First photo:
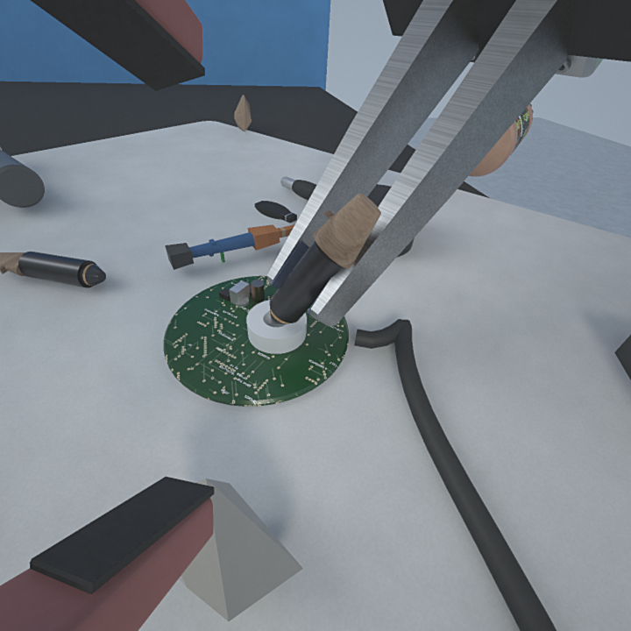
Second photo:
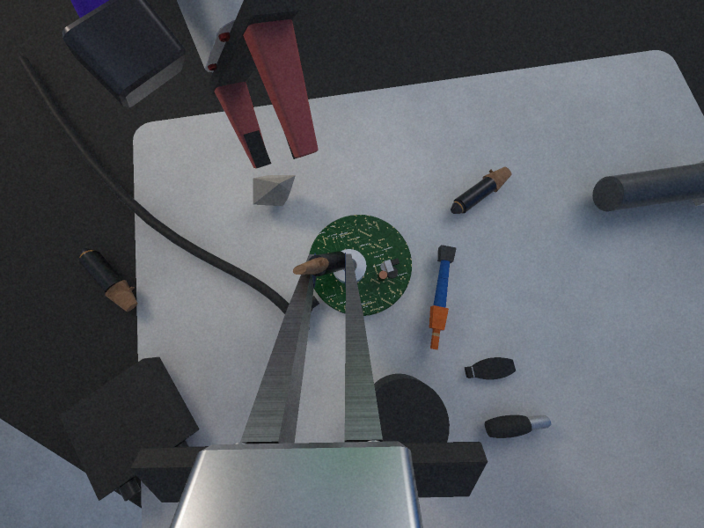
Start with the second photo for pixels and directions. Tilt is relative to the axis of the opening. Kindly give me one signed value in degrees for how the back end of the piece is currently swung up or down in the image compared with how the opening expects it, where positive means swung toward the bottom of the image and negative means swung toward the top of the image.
+18°
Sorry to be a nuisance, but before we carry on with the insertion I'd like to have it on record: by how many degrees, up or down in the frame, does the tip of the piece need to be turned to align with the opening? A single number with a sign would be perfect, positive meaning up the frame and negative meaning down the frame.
-18°
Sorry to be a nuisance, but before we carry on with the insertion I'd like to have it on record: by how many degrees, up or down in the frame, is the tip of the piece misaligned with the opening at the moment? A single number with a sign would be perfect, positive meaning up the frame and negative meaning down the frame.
+18°
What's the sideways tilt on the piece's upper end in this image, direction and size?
Left, 23°
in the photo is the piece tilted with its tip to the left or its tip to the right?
right
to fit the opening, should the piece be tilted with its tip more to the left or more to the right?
left
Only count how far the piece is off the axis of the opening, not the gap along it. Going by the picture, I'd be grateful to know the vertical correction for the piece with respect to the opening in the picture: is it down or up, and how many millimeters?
Down, 2.9 mm
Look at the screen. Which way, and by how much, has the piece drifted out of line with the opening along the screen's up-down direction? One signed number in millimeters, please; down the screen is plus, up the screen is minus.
-2.9 mm
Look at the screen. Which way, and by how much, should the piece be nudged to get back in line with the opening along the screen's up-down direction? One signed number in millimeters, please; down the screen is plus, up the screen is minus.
+2.9 mm
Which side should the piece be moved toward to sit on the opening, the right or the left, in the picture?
right
